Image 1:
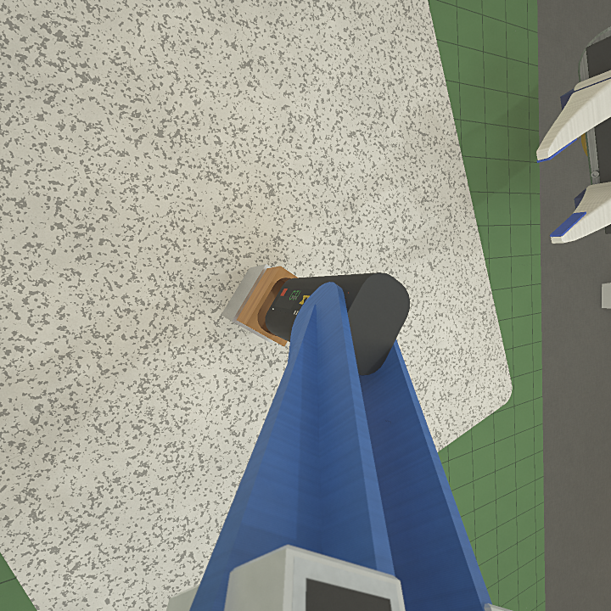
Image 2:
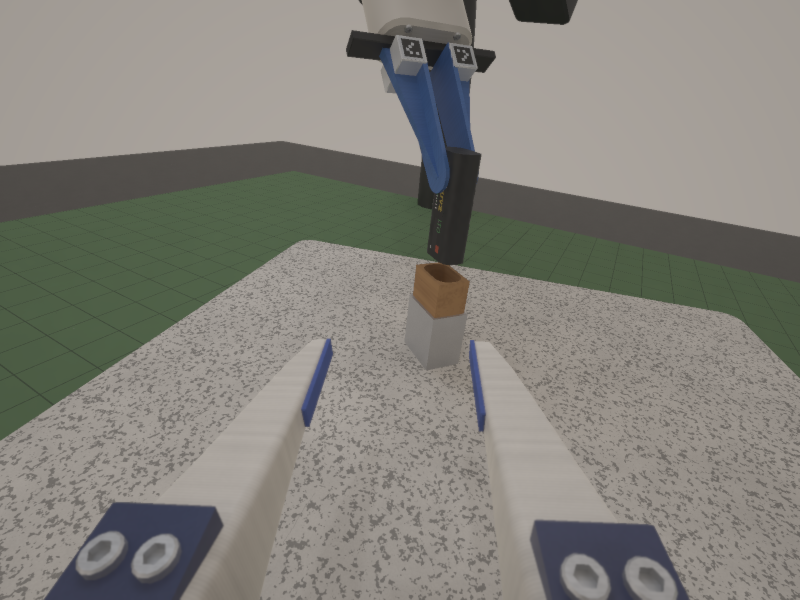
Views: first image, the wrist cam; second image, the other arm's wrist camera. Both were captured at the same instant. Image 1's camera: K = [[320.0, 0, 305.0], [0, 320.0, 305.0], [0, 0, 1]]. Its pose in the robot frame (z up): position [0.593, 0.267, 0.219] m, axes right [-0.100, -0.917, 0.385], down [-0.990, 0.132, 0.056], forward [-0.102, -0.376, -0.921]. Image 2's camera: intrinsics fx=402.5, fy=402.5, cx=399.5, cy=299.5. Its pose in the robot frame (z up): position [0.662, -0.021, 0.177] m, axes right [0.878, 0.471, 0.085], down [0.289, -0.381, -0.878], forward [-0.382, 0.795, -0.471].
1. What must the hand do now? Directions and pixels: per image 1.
It's lined up and straight, so slide it straight in.
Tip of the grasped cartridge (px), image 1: [290, 308]
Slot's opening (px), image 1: [282, 306]
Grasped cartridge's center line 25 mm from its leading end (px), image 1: [312, 312]
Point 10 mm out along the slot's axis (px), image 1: [289, 308]
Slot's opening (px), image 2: [442, 272]
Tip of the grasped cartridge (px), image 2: [444, 256]
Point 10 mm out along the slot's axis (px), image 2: [444, 259]
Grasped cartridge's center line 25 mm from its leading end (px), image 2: [449, 220]
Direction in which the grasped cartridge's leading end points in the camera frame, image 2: [-0.08, 0.88, 0.47]
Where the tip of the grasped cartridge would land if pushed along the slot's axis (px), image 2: [442, 272]
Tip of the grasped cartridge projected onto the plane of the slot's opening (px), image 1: [282, 306]
